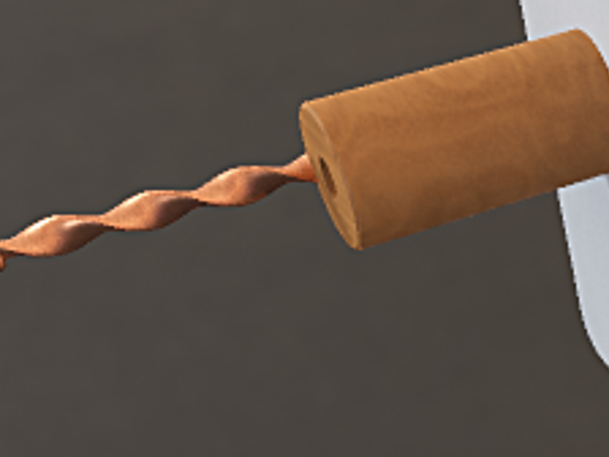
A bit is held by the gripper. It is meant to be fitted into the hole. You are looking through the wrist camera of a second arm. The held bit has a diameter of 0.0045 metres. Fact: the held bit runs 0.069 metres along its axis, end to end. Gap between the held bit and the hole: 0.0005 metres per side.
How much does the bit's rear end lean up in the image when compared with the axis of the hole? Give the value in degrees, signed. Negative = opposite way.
1

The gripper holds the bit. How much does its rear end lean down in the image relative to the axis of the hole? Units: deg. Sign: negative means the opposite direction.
-1

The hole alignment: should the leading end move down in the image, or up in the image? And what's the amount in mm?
1.7 mm down

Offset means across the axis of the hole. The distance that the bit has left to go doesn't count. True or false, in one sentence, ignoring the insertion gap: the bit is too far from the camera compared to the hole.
True, it is too far from the camera.

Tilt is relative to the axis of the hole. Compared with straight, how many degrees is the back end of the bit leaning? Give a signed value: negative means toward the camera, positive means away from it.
+6°

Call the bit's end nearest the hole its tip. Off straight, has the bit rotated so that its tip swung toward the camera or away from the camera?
Toward the camera
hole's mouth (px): [328, 179]
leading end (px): [311, 168]
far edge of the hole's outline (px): [324, 180]
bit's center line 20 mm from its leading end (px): [150, 211]
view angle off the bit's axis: 86 degrees
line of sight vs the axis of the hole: 80 degrees

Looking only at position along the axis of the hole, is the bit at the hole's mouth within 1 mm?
yes
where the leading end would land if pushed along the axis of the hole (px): [314, 167]
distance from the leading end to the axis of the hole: 6.4 mm
